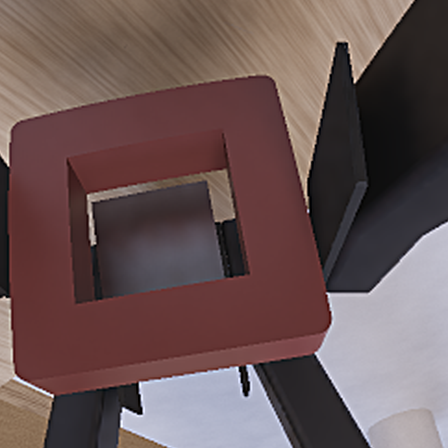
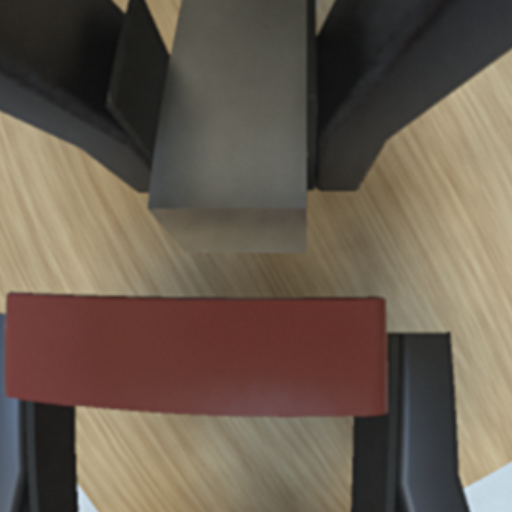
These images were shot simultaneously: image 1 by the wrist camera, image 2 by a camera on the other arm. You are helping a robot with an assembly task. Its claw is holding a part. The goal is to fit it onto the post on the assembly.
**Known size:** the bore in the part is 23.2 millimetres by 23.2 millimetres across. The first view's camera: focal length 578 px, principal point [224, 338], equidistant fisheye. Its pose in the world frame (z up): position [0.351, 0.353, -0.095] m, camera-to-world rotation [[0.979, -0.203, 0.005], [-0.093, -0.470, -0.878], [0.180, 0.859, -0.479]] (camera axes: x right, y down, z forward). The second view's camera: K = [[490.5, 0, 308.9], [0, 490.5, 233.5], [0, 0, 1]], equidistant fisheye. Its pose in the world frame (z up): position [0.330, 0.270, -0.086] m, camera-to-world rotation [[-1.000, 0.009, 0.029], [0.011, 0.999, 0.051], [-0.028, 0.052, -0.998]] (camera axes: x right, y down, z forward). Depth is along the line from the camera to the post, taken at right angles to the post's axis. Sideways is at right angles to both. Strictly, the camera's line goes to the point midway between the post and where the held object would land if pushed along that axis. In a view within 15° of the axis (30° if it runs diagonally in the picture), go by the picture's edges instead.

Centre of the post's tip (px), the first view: [156, 246]
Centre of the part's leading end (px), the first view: [163, 244]
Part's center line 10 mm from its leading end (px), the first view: [153, 215]
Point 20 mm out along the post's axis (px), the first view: [138, 206]
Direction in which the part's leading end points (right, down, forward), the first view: [0.05, 0.25, 0.97]
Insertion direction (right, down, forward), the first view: [0.02, 0.13, 0.99]
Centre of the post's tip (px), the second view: [236, 233]
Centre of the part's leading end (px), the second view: [213, 305]
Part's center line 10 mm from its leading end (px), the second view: [213, 377]
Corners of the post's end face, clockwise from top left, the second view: [147, 208], [306, 207], [307, 252], [184, 252]
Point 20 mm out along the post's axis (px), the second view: [231, 366]
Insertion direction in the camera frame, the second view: [0.00, -0.95, 0.31]
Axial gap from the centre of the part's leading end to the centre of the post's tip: 12 mm
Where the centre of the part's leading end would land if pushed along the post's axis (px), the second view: [217, 225]
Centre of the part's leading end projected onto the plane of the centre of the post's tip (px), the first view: [172, 264]
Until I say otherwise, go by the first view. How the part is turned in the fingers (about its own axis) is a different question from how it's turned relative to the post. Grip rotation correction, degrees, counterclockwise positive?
-9°
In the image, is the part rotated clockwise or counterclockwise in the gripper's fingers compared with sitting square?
counterclockwise
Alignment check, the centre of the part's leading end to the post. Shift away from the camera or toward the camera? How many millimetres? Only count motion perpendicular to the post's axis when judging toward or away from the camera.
4 mm away
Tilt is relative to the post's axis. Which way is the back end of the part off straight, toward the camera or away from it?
Away from the camera, by 7°.
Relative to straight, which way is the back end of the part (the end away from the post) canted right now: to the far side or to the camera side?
Far side
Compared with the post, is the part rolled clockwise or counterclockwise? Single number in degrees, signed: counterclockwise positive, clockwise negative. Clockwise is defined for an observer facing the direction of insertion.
-1
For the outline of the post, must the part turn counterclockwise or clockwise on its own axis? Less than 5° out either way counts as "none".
none
